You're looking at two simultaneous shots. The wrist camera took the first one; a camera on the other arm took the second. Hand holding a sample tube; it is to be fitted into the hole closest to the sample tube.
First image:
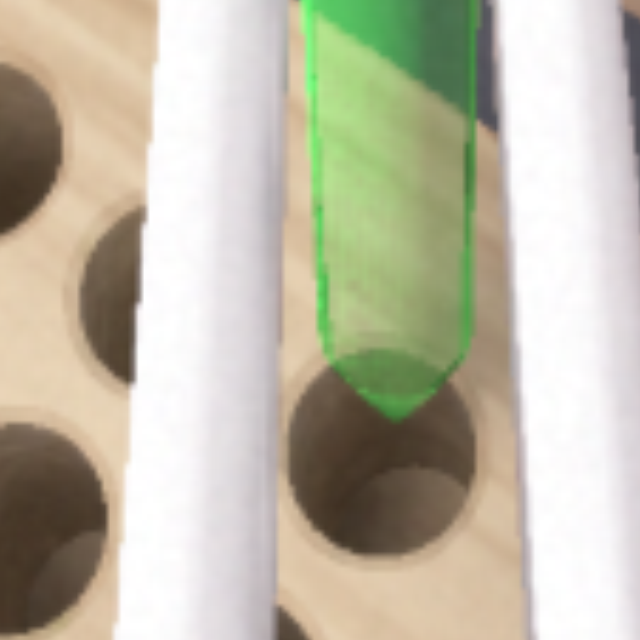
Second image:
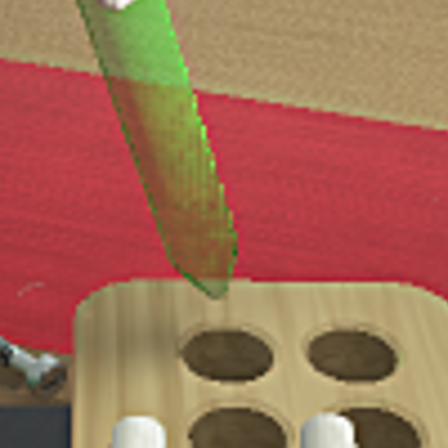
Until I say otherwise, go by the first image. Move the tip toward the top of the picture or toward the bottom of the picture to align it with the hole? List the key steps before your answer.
Tip at (396, 401), hole at (379, 448)
Gap along the axis ≈ 9.7 mm
Pushed straight in, it lands at (404, 430)
Its miss has a component of 17.6 px toward the top of the picture
Scale that way ≈ 15.26 px/mm
Offset = 17.6 / 15.26 = 1.2 mm
=> Down
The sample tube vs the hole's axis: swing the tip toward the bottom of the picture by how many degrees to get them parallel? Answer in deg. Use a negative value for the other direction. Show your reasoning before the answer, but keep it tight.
Tip at (396, 401)
30 mm back along its center line: (392, 130)
If it were straight, that would be at (366, 291)
The difference has a component of 167.7 px toward the top of the picture
At about 17.24 px/mm, that's 167.7 / 17.24 = 9.7 mm
Its top leans asin(9.7 / 30) = 19° that way, so its tip points toward the bottom of the picture
=> -19
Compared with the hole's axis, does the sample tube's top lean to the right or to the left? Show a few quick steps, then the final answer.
Tip at (396, 401)
30 mm back along its center line: (392, 130)
If it were straight, that would be at (366, 291)
The difference has a component of 26.9 px to the right
At about 16.6 px/mm, that's 26.9 / 16.6 = 1.6 mm
Its top leans asin(1.6 / 30) = 3° that way, so its tip points to the left
=> Right
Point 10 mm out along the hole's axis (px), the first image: (370, 419)
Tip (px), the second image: (218, 294)
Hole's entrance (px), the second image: (228, 350)
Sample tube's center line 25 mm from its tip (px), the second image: (175, 166)
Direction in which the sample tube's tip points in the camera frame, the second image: [0.25, 0.70, 0.66]
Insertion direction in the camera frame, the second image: [-0.04, 0.83, 0.56]
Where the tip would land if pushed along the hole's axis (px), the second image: (214, 346)
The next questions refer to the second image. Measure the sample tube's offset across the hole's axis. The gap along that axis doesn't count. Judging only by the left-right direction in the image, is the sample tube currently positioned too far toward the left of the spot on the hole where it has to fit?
Yes
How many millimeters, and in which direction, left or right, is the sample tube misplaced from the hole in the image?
2.0 mm, left
